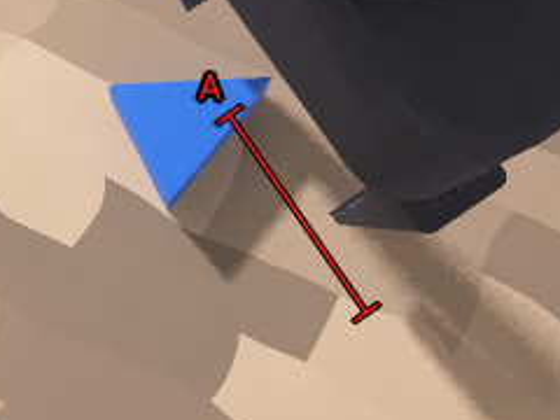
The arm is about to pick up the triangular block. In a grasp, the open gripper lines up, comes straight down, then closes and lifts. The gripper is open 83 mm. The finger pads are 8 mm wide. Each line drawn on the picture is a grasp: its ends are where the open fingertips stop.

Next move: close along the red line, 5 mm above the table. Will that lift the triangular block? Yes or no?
No
